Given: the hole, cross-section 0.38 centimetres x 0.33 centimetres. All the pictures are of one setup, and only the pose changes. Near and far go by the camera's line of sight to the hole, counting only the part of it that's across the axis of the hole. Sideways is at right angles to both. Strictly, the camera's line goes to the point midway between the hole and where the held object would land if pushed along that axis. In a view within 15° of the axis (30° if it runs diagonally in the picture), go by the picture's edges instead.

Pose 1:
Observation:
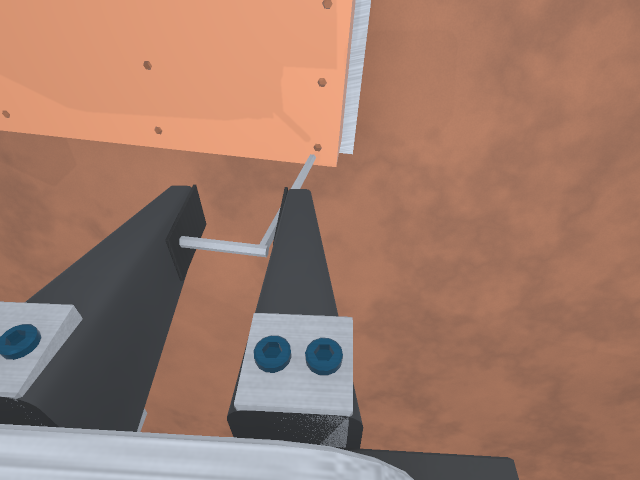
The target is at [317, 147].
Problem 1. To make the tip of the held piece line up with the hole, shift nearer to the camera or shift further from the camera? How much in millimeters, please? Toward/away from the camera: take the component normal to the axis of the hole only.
0.5 mm nearer
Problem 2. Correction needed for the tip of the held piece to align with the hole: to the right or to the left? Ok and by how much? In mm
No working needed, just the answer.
0.8 mm right
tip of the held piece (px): [312, 157]
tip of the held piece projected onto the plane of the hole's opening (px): [315, 148]
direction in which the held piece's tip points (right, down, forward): [0.19, -0.54, 0.82]

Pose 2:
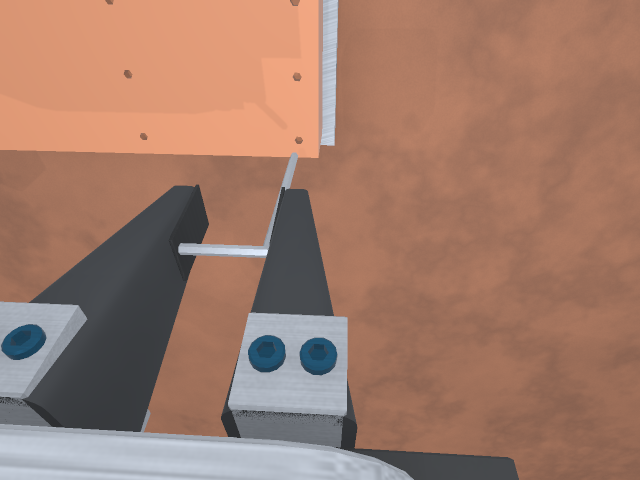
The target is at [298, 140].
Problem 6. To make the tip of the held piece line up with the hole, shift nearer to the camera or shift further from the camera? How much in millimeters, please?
0.0 mm
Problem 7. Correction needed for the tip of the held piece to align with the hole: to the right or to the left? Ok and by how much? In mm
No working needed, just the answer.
0.0 mm
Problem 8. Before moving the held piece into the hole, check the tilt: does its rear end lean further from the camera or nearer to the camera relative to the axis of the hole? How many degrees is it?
0 deg
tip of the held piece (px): [294, 155]
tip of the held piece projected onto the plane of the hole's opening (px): [298, 140]
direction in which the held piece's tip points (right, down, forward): [0.06, -0.56, 0.83]

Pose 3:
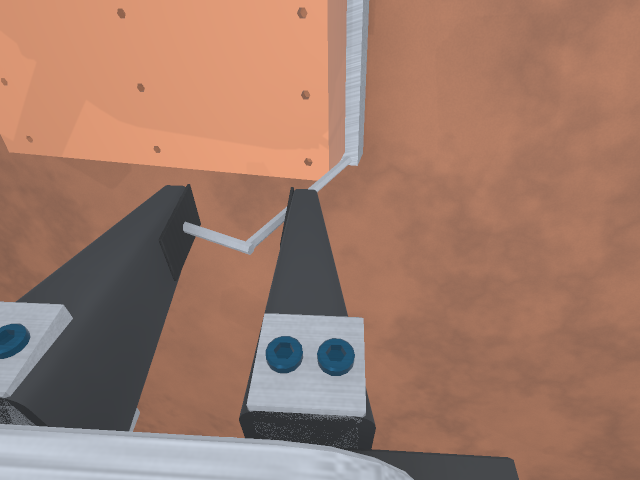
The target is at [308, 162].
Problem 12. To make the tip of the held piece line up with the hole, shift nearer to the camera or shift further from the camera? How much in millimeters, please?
10.5 mm further
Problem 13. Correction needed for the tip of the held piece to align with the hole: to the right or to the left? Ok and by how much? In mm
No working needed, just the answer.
13.4 mm left
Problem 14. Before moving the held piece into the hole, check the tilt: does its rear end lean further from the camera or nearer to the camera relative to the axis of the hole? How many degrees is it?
7 deg further
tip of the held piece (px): [348, 159]
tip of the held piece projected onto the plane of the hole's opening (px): [348, 159]
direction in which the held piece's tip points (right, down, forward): [0.47, -0.51, 0.73]

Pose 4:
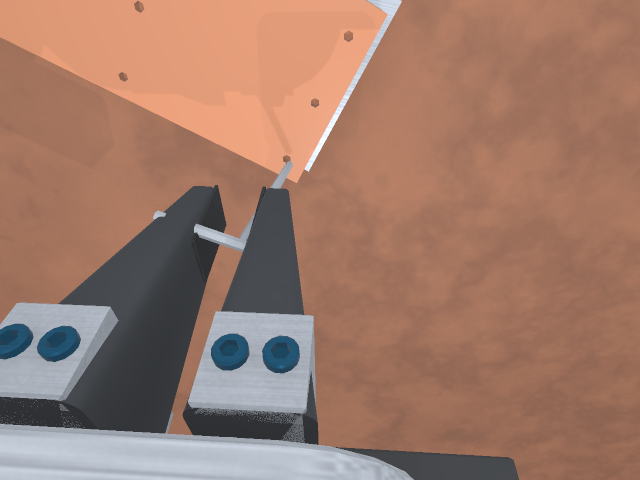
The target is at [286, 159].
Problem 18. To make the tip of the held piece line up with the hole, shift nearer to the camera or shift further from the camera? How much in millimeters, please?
1.0 mm further
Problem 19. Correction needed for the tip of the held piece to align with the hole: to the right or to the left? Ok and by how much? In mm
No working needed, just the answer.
1.8 mm left
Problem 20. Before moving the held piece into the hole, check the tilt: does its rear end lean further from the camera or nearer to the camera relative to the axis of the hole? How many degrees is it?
2 deg nearer
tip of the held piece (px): [289, 164]
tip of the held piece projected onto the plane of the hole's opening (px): [291, 158]
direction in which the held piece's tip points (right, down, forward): [0.13, -0.48, 0.87]
